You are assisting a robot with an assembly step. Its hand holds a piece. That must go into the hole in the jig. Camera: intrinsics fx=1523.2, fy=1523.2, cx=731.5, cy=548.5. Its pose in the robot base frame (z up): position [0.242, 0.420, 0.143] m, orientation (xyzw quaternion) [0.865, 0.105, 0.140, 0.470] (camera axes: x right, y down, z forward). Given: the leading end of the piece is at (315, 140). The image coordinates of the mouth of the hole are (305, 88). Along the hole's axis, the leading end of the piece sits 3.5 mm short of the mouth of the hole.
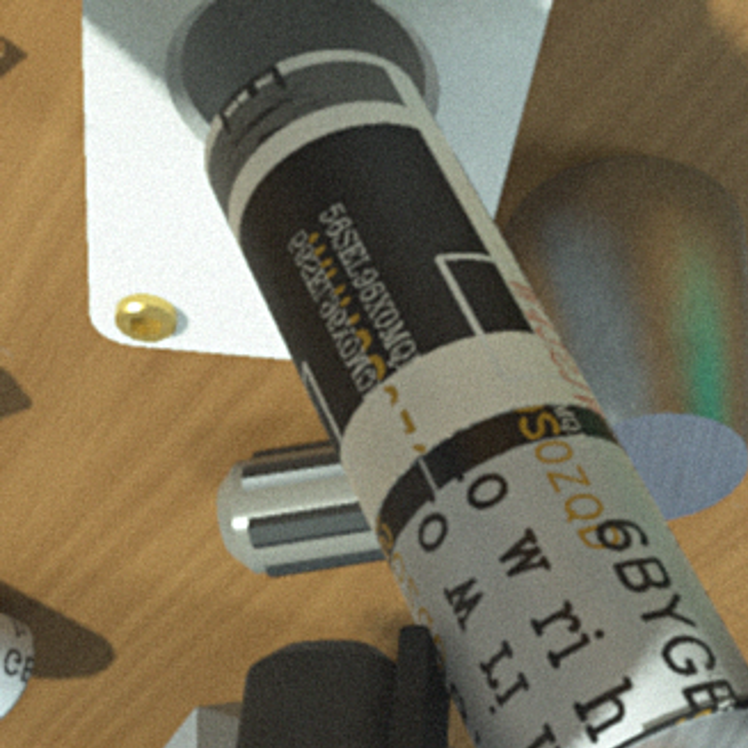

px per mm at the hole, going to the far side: 8.6

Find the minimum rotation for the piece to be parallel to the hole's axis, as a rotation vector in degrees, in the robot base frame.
[2, -20, 0]
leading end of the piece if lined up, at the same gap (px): (305, 114)

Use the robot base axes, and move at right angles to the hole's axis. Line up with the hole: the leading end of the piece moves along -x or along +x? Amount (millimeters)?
-x, 1.2 mm
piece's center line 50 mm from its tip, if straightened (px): (317, 606)
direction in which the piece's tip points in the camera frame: [-0.47, -0.79, 0.40]

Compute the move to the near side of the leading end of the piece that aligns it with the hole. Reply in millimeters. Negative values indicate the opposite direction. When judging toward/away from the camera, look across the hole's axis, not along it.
3.0

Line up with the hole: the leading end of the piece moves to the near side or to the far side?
near side
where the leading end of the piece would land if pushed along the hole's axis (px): (315, 114)

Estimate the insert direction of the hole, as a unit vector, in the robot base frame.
[0.00, 0.00, -1.00]
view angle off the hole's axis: 41 degrees
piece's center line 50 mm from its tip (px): (540, 569)

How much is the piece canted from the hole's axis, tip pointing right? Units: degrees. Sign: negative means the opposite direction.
-20

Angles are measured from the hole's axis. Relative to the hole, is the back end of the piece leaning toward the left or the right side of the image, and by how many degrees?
Toward the right side, 20 degrees
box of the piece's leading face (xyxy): [202, 47, 423, 224]

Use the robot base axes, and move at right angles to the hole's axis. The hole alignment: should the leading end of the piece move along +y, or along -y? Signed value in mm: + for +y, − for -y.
2.9
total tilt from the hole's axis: 20 degrees
